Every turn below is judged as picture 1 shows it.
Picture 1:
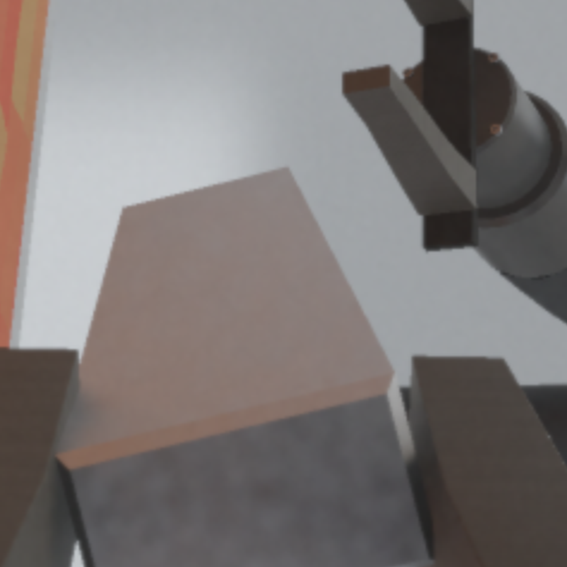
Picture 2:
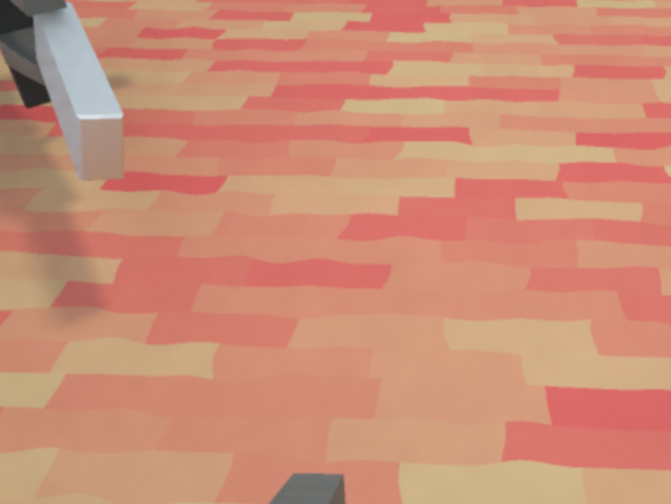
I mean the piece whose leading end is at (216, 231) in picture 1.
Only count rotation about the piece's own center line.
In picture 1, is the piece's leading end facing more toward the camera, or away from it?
away

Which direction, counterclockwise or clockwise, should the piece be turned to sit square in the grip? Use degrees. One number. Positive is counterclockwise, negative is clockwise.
-14

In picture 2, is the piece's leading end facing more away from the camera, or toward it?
toward
